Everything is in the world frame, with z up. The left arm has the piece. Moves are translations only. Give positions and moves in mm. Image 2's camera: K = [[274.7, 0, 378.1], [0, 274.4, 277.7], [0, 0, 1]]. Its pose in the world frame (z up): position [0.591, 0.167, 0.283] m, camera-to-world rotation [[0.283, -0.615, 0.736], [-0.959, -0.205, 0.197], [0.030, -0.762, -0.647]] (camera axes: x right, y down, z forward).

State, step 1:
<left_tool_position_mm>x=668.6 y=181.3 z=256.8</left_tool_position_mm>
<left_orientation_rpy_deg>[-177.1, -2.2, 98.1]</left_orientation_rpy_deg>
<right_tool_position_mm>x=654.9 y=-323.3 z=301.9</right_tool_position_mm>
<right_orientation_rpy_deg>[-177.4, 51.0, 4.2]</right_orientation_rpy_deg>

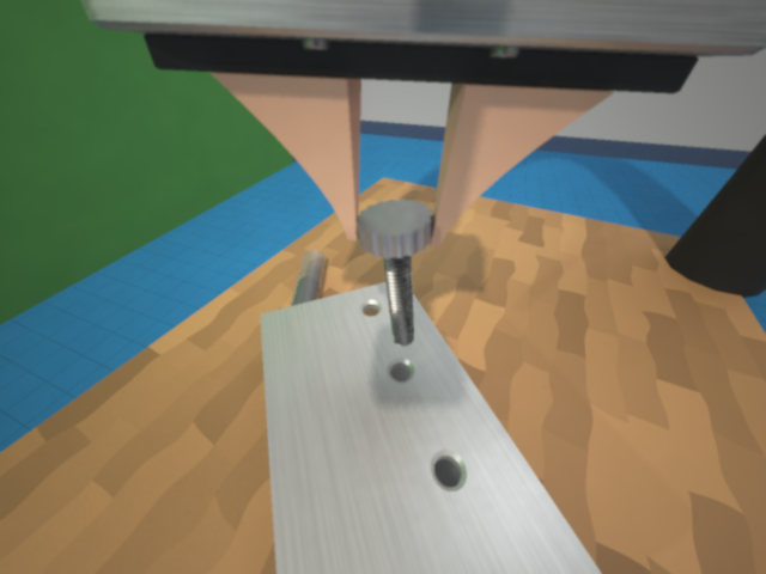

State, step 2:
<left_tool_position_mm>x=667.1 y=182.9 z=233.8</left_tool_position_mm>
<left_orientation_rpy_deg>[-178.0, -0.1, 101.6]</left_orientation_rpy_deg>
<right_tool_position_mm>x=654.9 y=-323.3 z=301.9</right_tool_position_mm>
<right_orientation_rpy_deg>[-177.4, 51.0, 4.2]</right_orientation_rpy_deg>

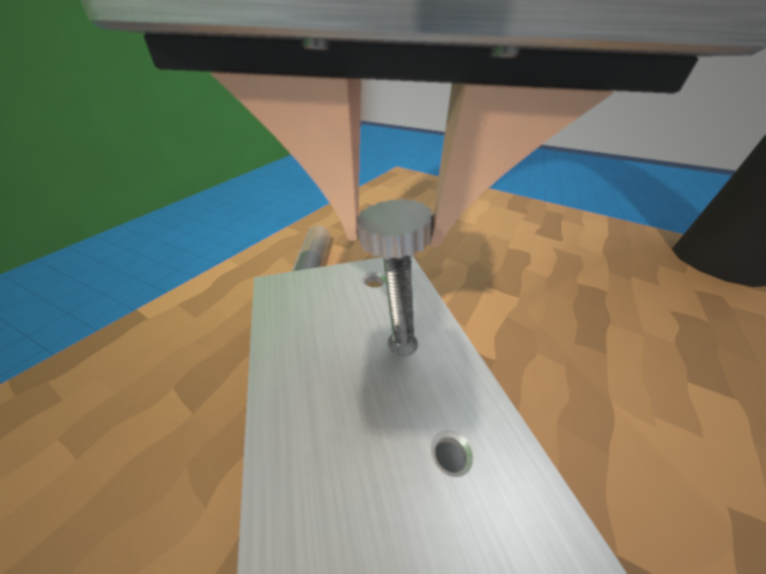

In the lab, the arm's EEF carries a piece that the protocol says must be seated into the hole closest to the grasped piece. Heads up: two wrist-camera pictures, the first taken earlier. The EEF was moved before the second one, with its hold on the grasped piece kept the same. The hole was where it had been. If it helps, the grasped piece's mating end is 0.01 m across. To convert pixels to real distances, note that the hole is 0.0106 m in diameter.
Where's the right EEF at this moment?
x=654.9 y=-323.3 z=301.9
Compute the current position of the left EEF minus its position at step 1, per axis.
x=-1.5 y=1.6 z=-23.0
